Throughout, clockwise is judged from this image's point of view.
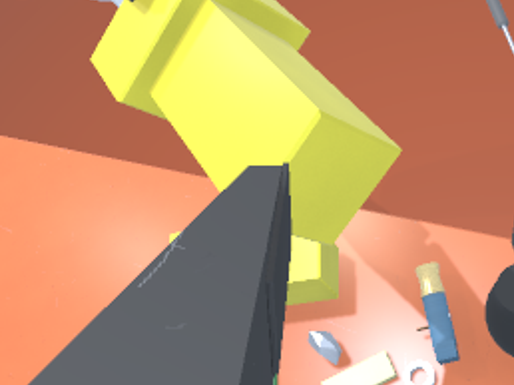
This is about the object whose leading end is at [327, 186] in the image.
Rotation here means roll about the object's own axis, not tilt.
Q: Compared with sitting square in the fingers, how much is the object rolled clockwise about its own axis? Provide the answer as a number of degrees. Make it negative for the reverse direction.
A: -20
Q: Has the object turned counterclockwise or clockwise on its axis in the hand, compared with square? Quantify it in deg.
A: Counterclockwise, 20°
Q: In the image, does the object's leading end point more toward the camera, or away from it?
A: Toward
